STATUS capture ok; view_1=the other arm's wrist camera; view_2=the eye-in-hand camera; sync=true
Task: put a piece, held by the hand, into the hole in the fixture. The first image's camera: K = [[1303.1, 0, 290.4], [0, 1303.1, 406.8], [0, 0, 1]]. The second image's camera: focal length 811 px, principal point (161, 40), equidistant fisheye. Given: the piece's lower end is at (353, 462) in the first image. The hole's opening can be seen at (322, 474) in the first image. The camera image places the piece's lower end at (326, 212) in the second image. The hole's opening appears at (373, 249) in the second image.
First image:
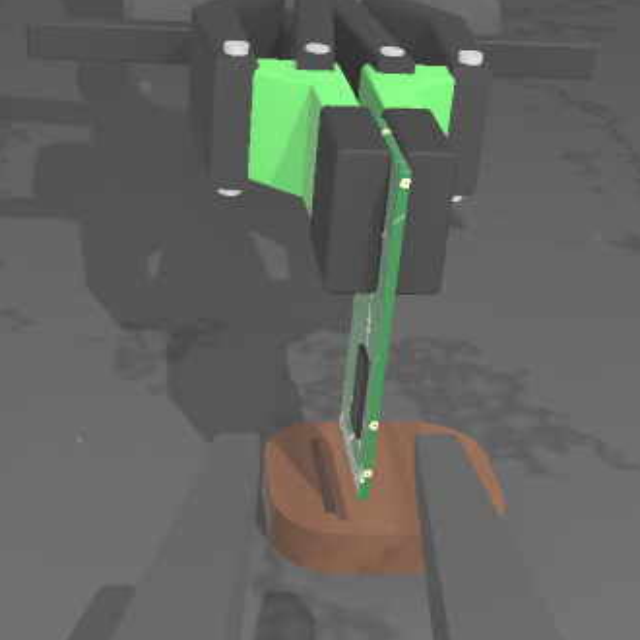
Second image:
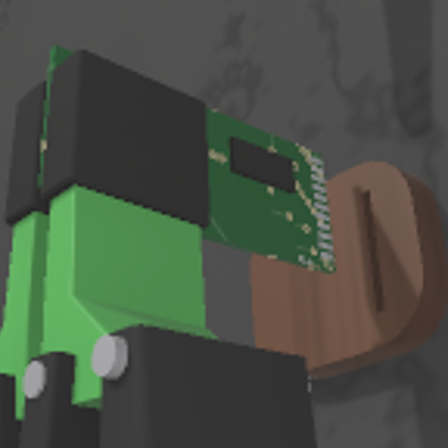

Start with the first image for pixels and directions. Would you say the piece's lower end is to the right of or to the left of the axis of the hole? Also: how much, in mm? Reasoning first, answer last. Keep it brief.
Leading end at (353, 462), hole at (322, 474)
Gap along the axis ≈ 7.8 mm
Pushed straight in, it lands at (349, 497)
Its miss has a component of 28.8 px to the right
Scale that way ≈ 5.32 px/mm
Offset = 28.8 / 5.32 = 5.4 mm
Answer: 5.4 mm right
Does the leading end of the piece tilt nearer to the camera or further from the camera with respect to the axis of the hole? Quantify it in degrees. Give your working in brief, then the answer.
If it were straight, the piece would be seen about 57° from end-on
It's seen about 57° from end-on
Its back end leans 57 - 57 = 0°
Answer: 0°
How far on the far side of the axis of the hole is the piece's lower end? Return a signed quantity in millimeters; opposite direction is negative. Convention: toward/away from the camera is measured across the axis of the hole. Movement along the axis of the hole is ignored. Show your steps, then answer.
The first image: leading end at (353, 462), hole at (322, 474)
The second image: leading end at (326, 212), hole at (373, 249)
Let g be the gap along the axis, d the offset away from the first image's camera, and s the offset to the right in the first image
s ≈ 5.4 mm
In the first image it looks 2.8 mm out along the axis: 0.83 g + 0.56 d - 0.01 s = 2.8
In the second image it looks -3.9 mm across the axis (down is positive): 0.92 d + 0.39 s = -3.9
Solving: g = 7.8 mm, d = -6.5 mm
Answer: -6.5
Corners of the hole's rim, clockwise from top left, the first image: (309, 439), (319, 439), (336, 513), (325, 513)
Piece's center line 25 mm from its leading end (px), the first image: (367, 341)
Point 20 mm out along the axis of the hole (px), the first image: (331, 384)
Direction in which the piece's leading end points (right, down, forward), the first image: [-0.08, 0.86, 0.51]
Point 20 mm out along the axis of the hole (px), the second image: (301, 225)
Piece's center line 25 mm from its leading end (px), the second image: (227, 178)
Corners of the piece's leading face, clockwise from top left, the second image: (316, 158), (322, 154), (336, 271), (329, 274)
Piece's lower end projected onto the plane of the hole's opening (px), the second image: (352, 222)
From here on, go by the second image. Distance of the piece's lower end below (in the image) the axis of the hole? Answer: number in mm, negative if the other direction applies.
-3.7
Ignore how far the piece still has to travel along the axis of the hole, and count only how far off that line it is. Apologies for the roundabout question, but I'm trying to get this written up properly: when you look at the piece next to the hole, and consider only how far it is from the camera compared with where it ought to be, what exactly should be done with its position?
Move it closer to the camera
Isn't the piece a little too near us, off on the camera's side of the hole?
No
